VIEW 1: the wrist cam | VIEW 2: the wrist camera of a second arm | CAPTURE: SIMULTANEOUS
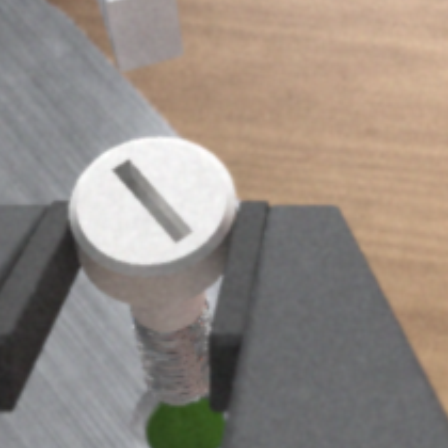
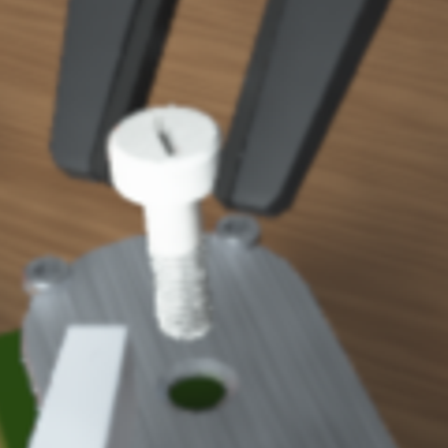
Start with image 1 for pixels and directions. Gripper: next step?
It's lined up and straight, so push it straight in.
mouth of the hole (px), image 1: (185, 424)
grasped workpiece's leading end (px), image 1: (180, 372)
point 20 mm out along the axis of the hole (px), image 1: (162, 305)
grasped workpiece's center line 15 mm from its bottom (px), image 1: (164, 275)
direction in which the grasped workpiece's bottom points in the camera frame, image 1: [-0.01, 0.65, 0.76]
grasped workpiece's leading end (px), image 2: (186, 322)
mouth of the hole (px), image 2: (196, 385)
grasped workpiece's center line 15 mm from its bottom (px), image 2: (174, 212)
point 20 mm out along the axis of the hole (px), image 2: (182, 246)
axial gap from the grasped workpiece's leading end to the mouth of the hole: 9.3 mm
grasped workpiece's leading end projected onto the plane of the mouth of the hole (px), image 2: (193, 384)
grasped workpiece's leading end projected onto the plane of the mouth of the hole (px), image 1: (190, 424)
